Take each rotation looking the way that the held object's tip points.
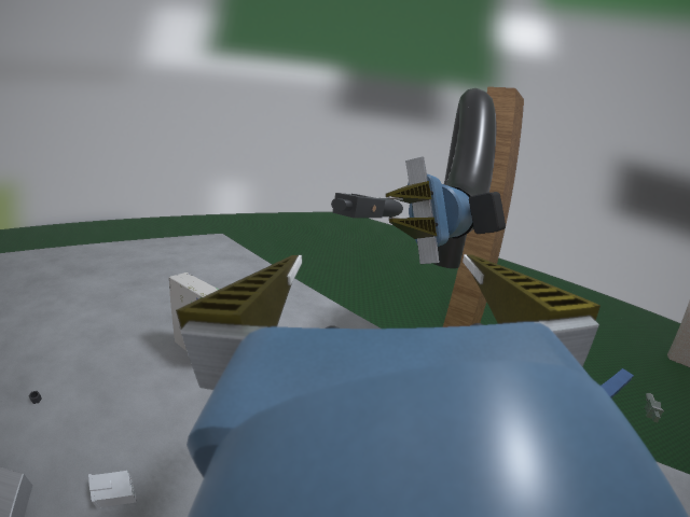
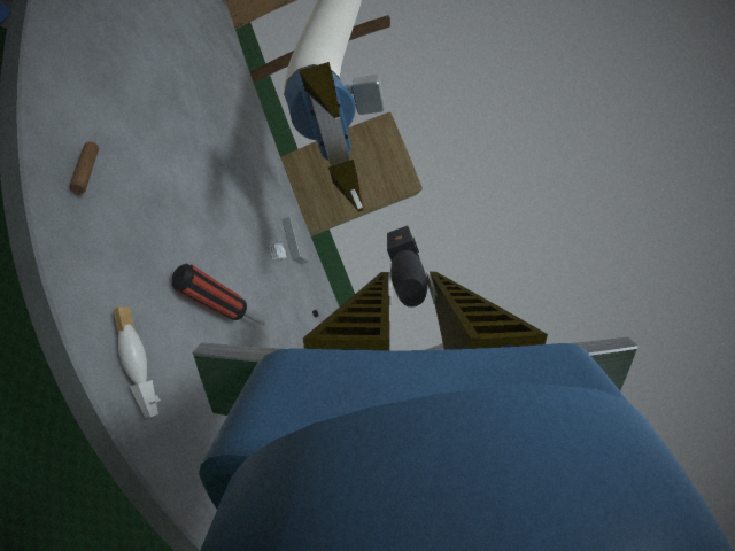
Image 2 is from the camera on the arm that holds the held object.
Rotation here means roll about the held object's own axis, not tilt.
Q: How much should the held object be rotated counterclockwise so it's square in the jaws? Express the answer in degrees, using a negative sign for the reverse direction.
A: -21

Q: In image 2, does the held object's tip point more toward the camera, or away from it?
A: away

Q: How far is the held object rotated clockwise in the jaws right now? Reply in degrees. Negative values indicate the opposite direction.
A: -21

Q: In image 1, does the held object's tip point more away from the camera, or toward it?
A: toward
